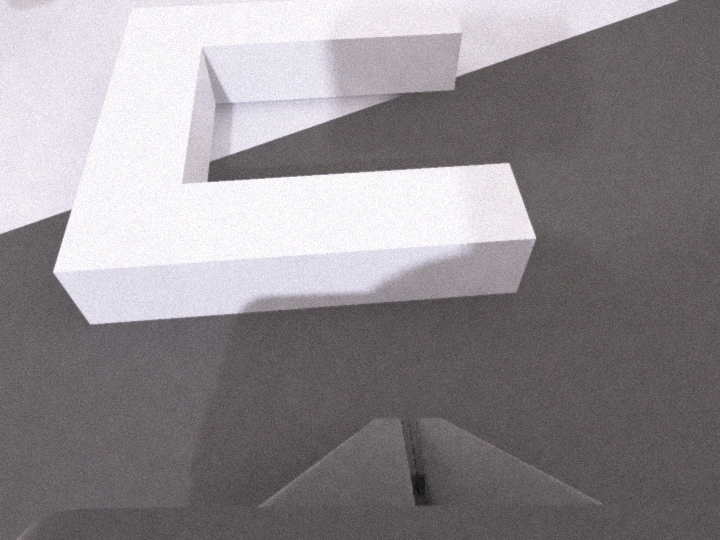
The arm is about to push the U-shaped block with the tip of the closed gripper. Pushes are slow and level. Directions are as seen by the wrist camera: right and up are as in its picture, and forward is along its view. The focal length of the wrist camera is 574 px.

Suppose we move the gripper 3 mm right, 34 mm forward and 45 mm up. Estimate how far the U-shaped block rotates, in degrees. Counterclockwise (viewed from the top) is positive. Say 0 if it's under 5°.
9

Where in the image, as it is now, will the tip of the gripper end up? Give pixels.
(410, 230)

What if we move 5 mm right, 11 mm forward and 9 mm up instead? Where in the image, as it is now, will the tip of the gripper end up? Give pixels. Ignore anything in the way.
(427, 373)

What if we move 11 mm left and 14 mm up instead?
(356, 359)

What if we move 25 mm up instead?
(408, 312)
